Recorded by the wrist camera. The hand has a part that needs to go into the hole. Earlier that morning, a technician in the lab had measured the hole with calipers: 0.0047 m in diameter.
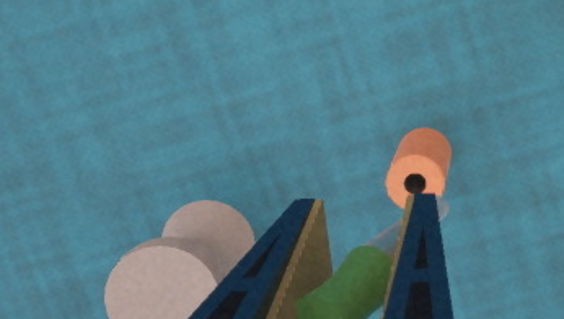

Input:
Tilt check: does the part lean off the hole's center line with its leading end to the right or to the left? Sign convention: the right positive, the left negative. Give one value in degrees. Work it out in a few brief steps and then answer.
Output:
Leading end at (439, 205)
30 mm back along its center line: (356, 289)
If it were straight, that would be at (420, 291)
The difference has a component of 62.5 px to the left
At about 6.31 px/mm, that's 62.5 / 6.31 = 9.9 mm
Its rear end leans asin(9.9 / 30) = 19° that way, so its leading end points to the right
Final answer: 19
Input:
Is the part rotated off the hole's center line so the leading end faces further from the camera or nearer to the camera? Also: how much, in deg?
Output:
Nearer, 7°
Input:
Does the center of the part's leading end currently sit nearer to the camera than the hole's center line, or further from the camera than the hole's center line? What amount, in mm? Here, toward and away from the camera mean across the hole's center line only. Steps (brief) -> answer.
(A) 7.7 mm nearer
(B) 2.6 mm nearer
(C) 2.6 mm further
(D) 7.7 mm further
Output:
Leading end at (439, 205), hole at (415, 183)
Gap along the axis ≈ 12.5 mm
Pushed straight in, it lands at (444, 179)
Its miss has a component of 11.3 px nearer to the camera
Scale that way ≈ 4.42 px/mm
Offset = 11.3 / 4.42 = 2.6 mm
Final answer: B
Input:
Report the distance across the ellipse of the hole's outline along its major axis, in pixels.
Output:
22 px
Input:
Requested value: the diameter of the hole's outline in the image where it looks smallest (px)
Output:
21 px
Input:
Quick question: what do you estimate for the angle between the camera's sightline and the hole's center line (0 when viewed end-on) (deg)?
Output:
25°
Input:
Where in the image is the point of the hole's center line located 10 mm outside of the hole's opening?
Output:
(408, 204)
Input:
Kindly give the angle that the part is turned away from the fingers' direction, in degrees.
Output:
22°
